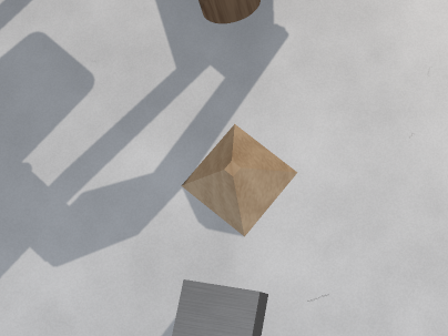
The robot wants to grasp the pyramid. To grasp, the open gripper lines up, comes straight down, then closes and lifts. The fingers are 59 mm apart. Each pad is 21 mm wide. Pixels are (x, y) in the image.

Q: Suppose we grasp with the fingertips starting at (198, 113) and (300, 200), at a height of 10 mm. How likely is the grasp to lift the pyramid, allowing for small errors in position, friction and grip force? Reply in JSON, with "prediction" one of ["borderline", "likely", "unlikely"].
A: {"prediction": "unlikely"}
